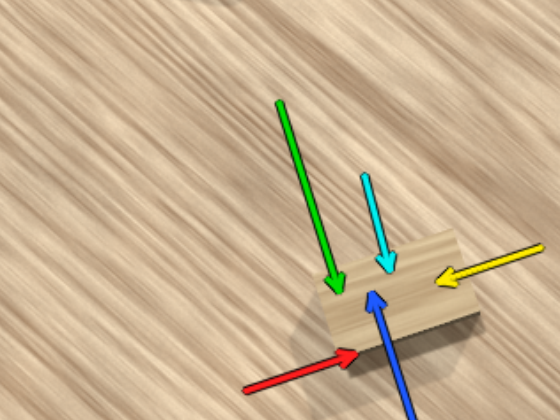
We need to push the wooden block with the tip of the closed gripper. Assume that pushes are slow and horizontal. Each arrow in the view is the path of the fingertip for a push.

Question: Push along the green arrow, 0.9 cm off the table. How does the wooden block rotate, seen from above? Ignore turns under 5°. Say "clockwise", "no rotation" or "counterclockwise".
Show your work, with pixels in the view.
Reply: The push goes from (279, 102) to (339, 290).
In the view, it goes mostly down.
The center of mass is at (398, 295).
The push's line passes left of the center of mass.
Pushing down, left of the center of mass, turns it counterclockwise.
Answer: counterclockwise
